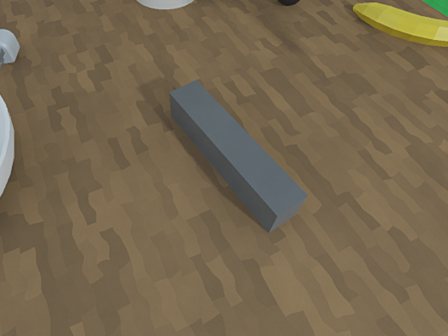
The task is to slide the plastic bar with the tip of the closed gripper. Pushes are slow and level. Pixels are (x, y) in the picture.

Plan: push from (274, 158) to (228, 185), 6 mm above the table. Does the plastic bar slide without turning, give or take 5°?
No
